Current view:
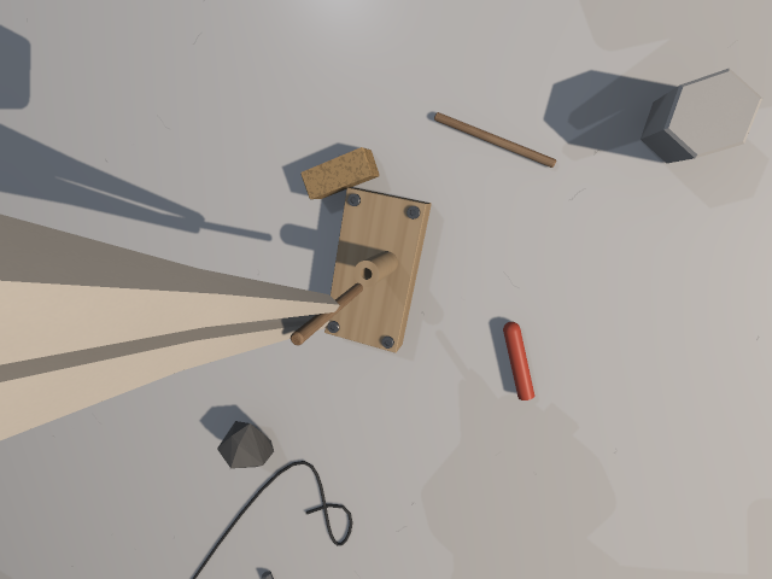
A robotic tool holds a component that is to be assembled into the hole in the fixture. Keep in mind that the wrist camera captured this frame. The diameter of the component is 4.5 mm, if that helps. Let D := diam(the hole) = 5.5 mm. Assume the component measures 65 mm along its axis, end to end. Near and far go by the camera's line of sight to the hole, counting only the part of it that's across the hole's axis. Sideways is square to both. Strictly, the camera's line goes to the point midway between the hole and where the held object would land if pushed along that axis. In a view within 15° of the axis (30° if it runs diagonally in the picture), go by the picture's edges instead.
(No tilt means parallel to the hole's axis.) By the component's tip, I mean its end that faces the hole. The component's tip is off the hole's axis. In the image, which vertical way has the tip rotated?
Up

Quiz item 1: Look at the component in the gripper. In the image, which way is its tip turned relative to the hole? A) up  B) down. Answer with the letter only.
A

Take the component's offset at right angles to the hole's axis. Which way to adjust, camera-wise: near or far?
Near.

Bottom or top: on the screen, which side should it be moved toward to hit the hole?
top
